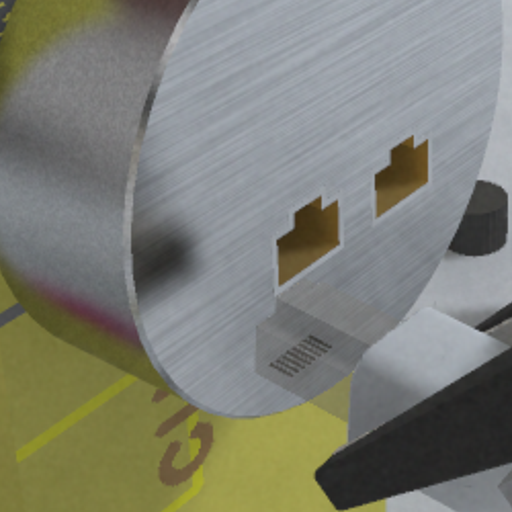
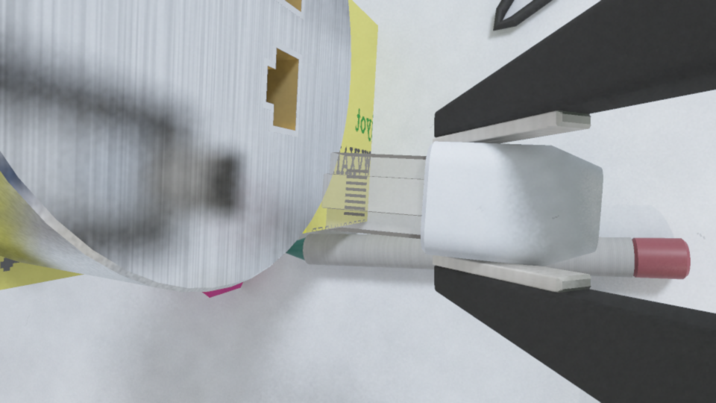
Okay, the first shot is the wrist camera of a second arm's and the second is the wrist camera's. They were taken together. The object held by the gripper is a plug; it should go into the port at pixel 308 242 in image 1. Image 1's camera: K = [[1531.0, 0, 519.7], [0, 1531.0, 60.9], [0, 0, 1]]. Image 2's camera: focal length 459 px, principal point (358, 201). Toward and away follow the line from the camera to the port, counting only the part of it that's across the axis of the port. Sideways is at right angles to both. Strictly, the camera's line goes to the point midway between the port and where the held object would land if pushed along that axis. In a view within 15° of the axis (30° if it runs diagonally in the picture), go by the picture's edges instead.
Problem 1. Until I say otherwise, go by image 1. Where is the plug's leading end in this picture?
(287, 325)
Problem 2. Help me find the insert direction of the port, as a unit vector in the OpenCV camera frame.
[-0.84, -0.26, 0.48]
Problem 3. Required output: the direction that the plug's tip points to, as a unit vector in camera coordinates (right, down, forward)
[-0.83, -0.32, 0.45]
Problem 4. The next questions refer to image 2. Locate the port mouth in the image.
(286, 91)
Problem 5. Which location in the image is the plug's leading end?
(335, 191)
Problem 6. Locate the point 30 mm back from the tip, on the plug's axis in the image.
(541, 205)
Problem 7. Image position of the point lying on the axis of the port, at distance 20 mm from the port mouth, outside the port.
(404, 88)
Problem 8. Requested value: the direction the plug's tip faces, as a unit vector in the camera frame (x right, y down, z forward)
[-0.95, -0.07, 0.31]
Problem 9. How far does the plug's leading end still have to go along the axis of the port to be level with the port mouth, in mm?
10 mm
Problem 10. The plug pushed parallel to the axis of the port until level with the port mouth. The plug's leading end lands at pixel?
(280, 187)
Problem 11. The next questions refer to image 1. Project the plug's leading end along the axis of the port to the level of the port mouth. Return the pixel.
(224, 297)
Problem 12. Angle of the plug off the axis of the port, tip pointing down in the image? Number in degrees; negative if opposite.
-3
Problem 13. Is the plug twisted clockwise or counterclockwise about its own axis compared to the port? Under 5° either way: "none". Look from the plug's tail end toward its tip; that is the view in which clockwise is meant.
none
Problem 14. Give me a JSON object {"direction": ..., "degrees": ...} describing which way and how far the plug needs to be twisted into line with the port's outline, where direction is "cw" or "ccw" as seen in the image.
{"direction": "ccw", "degrees": 2}
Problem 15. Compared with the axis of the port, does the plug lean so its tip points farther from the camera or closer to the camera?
closer
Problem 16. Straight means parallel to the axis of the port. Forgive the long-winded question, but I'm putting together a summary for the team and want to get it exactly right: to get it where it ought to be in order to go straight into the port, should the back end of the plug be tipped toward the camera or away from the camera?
Toward
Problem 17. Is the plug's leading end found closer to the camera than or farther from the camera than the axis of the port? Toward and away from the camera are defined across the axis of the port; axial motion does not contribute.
closer
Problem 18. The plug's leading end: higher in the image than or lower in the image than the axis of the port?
lower
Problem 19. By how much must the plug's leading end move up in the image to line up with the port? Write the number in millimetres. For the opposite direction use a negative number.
10
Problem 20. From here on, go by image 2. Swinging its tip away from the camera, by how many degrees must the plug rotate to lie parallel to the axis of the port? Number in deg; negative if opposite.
4
